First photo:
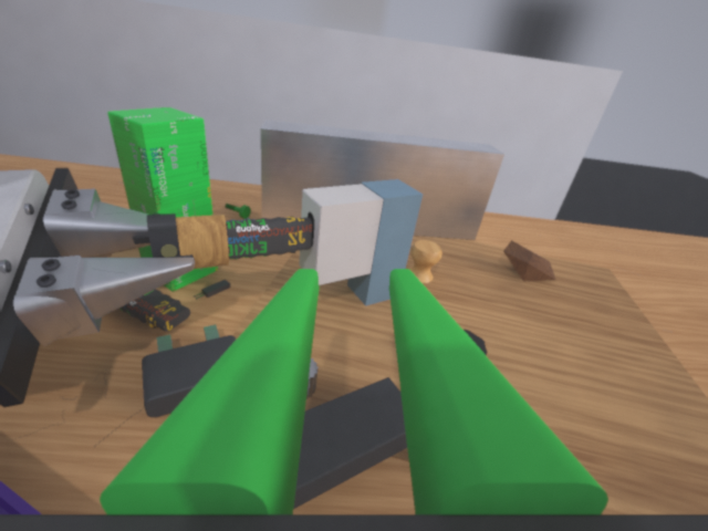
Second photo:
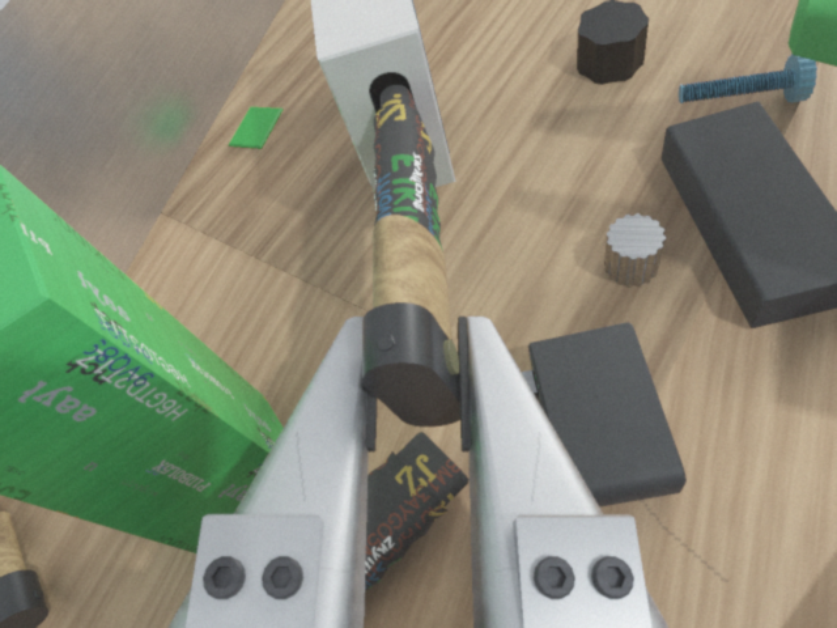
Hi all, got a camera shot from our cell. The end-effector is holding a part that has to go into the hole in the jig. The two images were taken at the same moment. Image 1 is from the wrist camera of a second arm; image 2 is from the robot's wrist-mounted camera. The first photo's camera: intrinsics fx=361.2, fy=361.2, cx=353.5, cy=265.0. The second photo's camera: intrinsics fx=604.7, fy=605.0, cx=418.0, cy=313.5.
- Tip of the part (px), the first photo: (309, 233)
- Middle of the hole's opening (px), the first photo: (310, 229)
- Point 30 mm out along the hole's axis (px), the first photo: (255, 237)
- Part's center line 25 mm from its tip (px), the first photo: (262, 237)
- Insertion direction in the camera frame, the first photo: [0.86, -0.18, 0.48]
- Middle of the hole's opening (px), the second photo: (395, 108)
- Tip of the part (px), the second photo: (403, 113)
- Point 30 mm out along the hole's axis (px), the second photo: (414, 198)
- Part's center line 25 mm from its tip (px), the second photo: (407, 190)
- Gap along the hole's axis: 1 mm
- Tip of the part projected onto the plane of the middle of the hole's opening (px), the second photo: (403, 110)
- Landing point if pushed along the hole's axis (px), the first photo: (311, 233)
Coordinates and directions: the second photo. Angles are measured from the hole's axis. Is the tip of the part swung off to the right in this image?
Yes.
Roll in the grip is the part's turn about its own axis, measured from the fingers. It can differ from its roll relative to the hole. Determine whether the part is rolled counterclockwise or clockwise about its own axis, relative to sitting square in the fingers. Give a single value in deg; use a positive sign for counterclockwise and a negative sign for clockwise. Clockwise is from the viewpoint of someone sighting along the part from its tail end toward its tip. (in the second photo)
19.3
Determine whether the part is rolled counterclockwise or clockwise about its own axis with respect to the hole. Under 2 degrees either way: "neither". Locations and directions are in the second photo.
Counterclockwise
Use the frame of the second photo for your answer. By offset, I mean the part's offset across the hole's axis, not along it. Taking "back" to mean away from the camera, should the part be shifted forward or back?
forward
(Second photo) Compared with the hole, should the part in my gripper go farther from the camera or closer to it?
It should go closer to the camera.
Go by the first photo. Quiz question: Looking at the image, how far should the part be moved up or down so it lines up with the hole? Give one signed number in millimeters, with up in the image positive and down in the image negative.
+2 mm
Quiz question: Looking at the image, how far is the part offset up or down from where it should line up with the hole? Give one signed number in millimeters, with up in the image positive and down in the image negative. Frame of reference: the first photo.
-2 mm
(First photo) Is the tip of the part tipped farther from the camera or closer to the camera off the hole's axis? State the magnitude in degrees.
5.4 degrees closer
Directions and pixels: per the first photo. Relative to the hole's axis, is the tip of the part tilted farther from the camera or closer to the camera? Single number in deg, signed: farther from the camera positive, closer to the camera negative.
-5.4
